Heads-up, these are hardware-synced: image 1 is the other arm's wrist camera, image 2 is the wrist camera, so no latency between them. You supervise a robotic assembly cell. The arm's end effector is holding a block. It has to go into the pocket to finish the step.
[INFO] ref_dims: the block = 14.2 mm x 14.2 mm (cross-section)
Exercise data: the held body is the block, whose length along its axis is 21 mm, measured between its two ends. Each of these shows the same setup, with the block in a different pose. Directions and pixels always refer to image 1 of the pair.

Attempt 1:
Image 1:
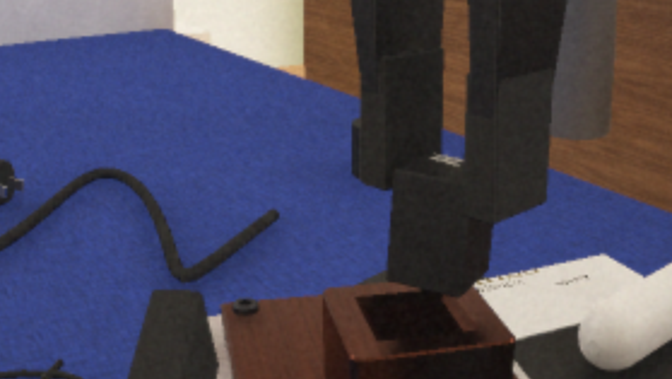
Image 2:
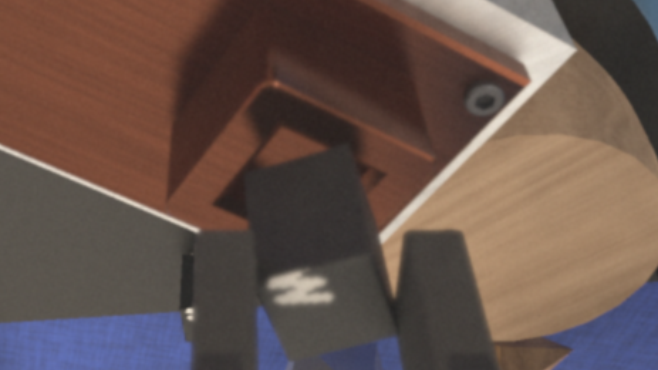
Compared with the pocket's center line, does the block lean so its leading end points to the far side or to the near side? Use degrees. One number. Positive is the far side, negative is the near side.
-1
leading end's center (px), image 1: [438, 277]
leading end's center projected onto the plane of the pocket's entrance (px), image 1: [437, 306]

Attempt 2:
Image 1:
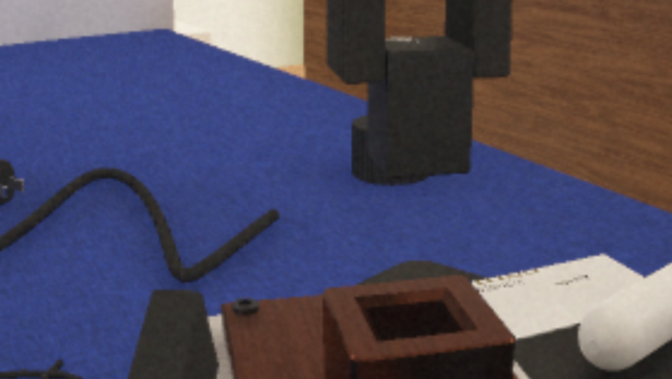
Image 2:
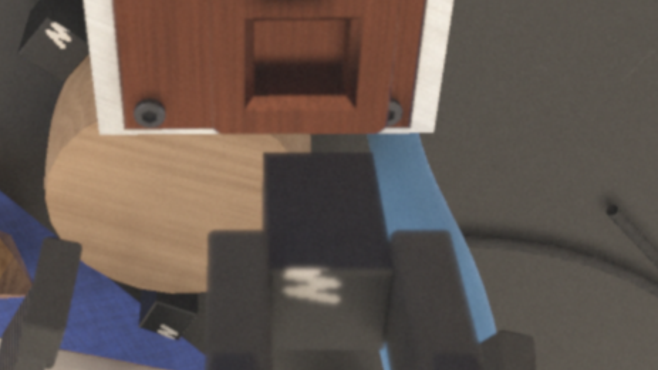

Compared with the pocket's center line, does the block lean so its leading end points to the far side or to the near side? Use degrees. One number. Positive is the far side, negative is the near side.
0

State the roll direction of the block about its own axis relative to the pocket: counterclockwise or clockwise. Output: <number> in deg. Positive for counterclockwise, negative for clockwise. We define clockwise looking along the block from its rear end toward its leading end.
0
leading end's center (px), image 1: [417, 164]
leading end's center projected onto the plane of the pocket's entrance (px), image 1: [414, 313]

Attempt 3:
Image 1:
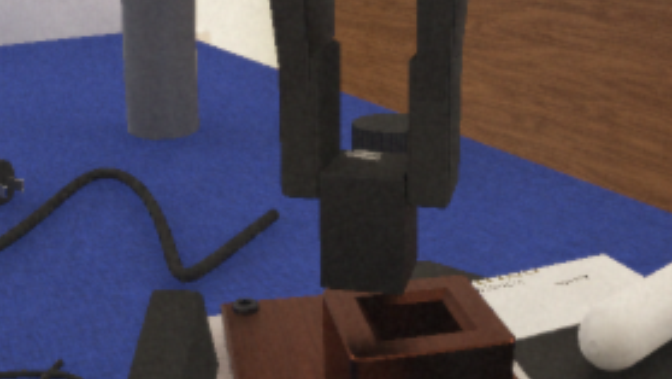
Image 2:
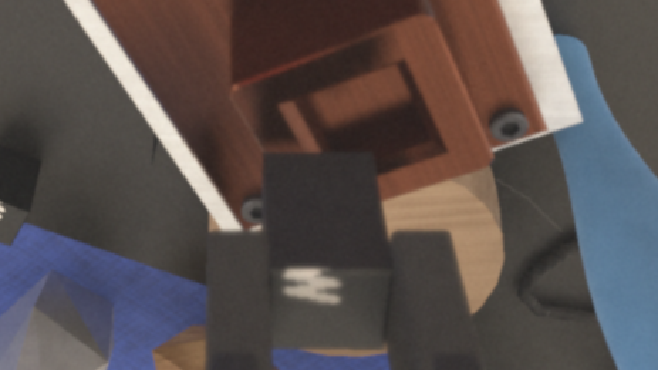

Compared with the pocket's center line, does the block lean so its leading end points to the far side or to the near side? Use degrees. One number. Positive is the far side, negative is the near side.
0

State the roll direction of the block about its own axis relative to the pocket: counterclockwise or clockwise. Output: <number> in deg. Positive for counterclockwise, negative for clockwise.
-25
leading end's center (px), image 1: [370, 276]
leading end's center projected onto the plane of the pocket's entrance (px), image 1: [370, 318]
